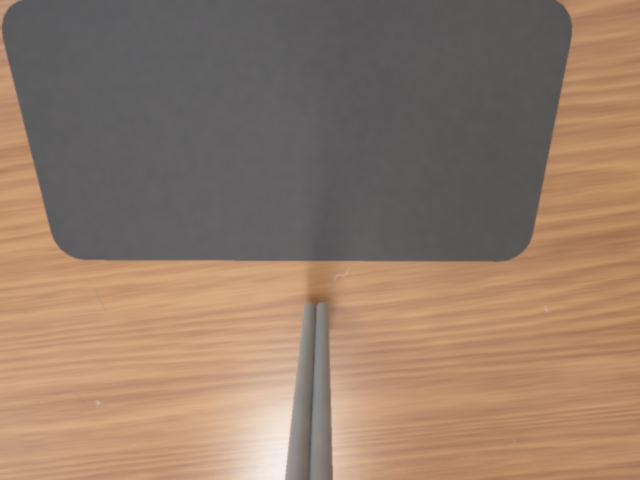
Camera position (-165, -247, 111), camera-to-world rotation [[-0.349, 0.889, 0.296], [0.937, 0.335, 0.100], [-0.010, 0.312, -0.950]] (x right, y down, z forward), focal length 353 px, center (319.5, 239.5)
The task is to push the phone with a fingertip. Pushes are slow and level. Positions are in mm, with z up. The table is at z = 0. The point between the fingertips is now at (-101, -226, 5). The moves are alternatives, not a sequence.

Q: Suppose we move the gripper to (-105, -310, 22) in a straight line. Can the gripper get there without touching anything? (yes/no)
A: yes

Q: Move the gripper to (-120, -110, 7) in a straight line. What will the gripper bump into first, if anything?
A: Nothing

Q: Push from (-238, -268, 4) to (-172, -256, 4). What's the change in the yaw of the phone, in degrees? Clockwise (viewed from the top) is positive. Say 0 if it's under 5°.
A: 0

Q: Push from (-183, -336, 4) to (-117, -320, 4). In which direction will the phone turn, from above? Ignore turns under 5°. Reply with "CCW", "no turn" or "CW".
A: CCW

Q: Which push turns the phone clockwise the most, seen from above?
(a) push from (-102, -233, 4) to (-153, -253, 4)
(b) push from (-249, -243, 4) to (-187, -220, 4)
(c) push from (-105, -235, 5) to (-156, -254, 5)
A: (b)

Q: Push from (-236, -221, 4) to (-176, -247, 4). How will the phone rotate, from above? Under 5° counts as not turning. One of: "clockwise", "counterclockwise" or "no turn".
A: clockwise

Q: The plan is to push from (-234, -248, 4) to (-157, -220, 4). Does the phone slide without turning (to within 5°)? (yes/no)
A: no

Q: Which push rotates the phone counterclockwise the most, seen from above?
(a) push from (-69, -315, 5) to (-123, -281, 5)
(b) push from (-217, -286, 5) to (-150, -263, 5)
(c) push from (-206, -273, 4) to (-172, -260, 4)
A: (b)

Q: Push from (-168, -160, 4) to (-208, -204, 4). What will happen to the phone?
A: It slides, and turns counterclockwise by about 10° (seen from above).

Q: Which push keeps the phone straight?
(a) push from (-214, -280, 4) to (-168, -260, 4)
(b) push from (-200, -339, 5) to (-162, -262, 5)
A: (a)

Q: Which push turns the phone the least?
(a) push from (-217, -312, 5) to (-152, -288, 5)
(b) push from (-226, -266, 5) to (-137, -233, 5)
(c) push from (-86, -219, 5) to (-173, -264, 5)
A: (c)

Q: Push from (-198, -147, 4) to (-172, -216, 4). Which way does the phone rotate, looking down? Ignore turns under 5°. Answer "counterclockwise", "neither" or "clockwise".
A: neither
